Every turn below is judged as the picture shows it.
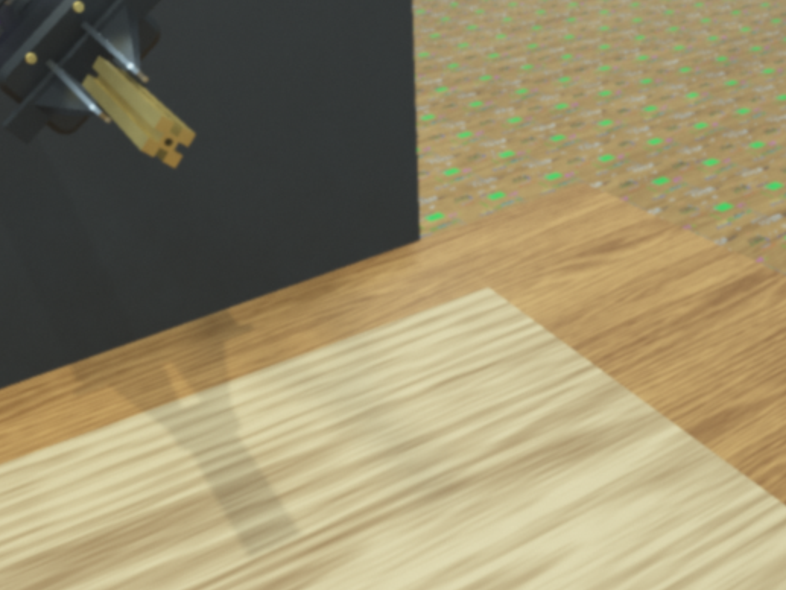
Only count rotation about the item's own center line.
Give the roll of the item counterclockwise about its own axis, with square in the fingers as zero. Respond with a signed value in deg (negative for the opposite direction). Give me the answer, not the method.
12
